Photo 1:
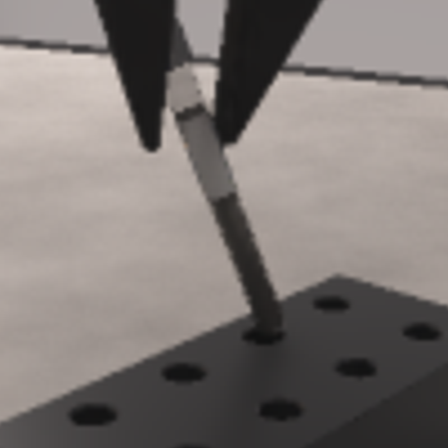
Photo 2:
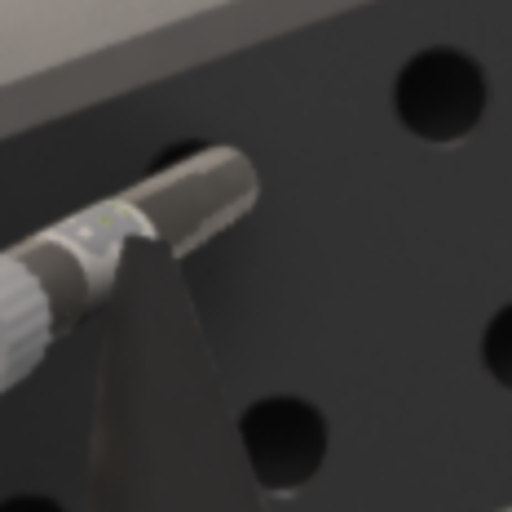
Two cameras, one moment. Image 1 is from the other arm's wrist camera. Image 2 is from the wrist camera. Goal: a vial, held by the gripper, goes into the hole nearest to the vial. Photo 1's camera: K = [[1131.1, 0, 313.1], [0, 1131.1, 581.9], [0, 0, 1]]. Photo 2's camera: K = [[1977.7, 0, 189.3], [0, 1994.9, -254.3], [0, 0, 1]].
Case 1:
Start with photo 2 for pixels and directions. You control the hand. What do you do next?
Tilt the vial's back end 20.6° right and 3.2° toward the bottom of the picture, pivoting on its tip. Move the vial 0.36 cm left and 0.12 cm toward the bottom of the picture. Then slide it straight in.
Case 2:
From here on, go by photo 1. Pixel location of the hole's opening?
[263, 335]
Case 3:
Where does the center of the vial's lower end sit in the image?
[272, 326]
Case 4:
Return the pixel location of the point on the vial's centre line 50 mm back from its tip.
[204, 148]
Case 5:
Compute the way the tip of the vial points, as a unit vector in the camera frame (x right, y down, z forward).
[0.30, 0.69, 0.66]
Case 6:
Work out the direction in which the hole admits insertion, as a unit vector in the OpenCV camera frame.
[-0.03, 0.82, 0.57]
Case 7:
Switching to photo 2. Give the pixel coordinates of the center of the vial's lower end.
[224, 183]
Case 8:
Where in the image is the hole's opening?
[191, 191]
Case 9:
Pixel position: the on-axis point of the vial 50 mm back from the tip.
[76, 269]
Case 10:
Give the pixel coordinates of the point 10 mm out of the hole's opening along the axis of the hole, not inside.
[199, 212]
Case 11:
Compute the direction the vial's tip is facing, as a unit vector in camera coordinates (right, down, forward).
[0.28, 0.06, 0.96]
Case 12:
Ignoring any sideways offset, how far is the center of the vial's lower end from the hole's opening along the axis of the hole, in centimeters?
0.15 cm
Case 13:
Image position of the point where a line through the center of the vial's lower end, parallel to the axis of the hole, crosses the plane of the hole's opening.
[223, 180]
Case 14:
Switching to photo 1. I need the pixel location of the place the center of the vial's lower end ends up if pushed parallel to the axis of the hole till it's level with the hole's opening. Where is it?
[272, 331]
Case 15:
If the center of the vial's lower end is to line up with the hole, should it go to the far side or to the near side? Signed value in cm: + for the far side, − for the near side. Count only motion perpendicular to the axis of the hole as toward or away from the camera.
-0.29
